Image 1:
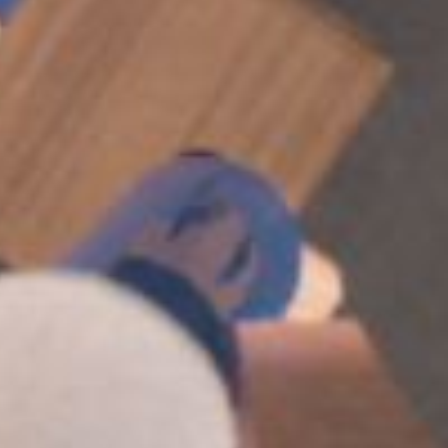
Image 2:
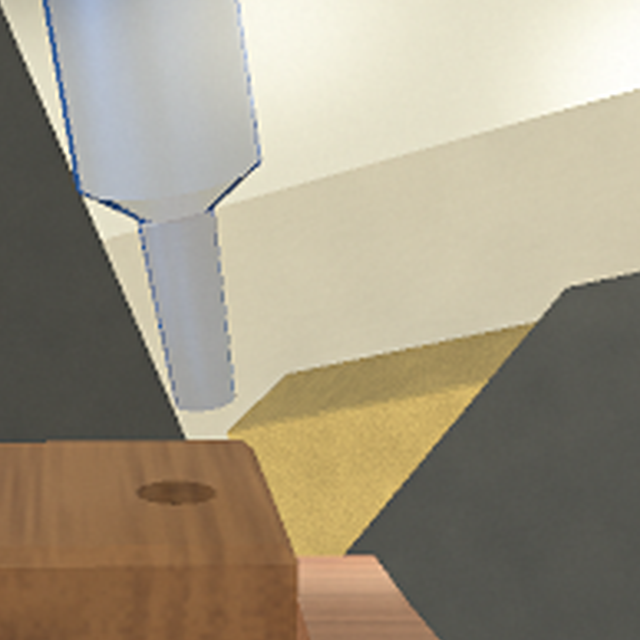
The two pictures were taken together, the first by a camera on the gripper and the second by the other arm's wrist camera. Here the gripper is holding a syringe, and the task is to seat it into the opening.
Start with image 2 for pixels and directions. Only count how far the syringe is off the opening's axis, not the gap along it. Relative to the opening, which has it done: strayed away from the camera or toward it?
away
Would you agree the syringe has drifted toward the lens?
No
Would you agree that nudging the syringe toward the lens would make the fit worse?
No
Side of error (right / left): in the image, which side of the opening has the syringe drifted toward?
Right
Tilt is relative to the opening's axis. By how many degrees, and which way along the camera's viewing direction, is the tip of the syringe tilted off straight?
7° away from the camera
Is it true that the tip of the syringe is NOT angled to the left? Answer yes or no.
yes
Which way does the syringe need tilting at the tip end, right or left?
Left
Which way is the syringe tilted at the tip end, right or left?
Right
